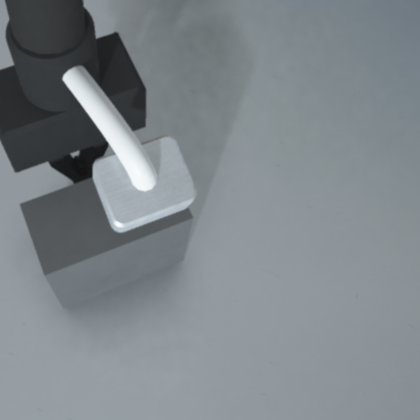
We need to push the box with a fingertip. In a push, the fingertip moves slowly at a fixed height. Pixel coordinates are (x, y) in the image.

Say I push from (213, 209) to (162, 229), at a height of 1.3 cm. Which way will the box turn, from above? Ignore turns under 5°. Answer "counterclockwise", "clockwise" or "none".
none

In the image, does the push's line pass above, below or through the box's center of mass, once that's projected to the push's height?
Through it

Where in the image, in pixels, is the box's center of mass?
(109, 235)

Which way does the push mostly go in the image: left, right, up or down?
left
